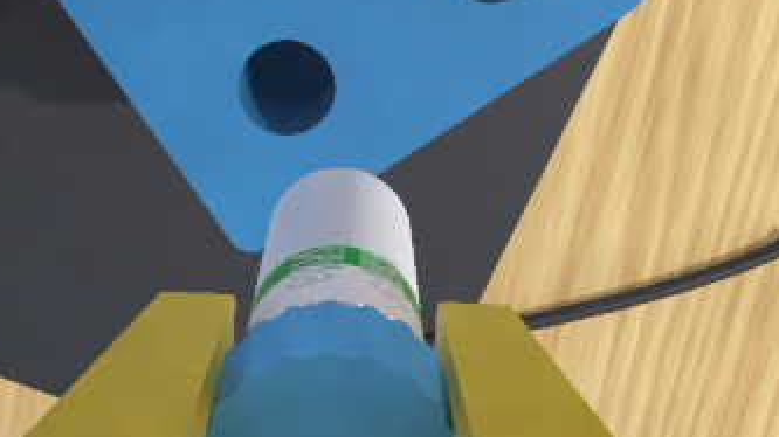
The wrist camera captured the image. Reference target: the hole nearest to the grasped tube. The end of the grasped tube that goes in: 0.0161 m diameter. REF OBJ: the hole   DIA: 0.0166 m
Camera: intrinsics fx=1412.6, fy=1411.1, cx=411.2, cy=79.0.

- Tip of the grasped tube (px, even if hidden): (339,233)
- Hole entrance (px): (286,87)
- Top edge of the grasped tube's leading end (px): (339,172)
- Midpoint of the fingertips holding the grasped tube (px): (333,360)
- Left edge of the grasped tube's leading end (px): (276,234)
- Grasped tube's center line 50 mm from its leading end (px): (331,421)
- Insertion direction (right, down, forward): [-0.04, -0.19, 0.98]
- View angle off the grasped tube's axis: 17.3 deg
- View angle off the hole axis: 11.8 deg
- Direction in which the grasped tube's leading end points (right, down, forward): [-0.04, -0.19, 0.98]
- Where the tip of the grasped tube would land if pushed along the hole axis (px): (346,91)
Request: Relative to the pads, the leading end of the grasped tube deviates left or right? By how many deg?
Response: 0.0 deg
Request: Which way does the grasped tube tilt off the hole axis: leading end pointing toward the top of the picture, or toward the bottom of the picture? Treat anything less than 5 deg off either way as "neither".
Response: neither
